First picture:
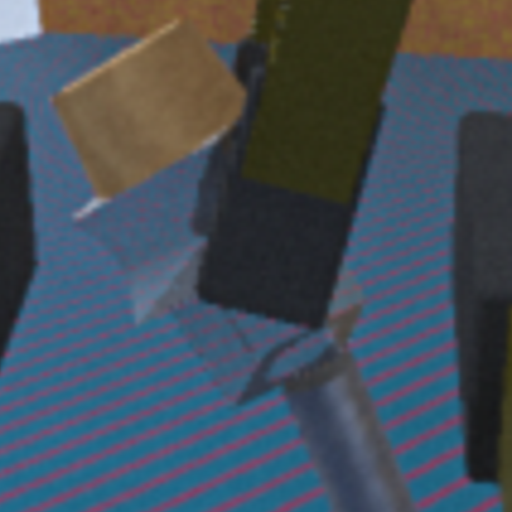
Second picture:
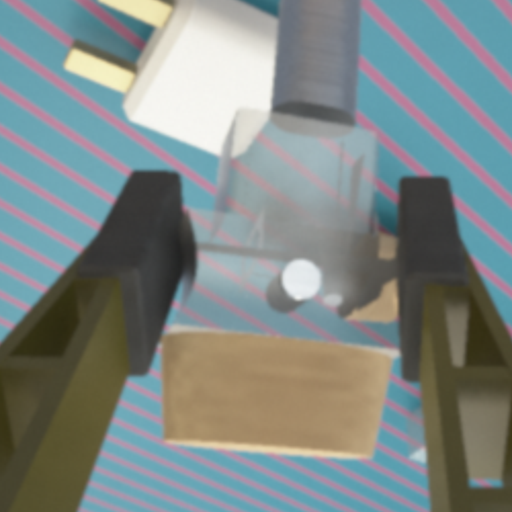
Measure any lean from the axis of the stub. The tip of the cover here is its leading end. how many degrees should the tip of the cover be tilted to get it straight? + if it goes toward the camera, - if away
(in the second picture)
-8.9°
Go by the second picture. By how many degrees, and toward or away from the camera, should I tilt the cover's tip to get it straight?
8.9 degrees, away from the camera.
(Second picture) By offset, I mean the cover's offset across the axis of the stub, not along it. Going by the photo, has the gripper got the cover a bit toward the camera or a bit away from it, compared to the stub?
A bit away from the camera, 1 mm.
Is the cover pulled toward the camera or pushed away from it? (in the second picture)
pushed
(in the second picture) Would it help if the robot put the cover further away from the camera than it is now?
No
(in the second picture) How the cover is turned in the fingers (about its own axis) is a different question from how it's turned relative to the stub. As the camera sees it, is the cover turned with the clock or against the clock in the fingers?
with
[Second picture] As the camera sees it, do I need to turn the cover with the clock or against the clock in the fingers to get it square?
against
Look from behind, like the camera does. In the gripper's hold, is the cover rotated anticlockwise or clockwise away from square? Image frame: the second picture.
It's rotated clockwise by 16.1 degrees.
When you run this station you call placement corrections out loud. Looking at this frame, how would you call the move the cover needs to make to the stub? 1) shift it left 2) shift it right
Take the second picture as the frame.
2
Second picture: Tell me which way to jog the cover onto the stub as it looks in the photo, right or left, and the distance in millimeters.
Right, 2 millimeters
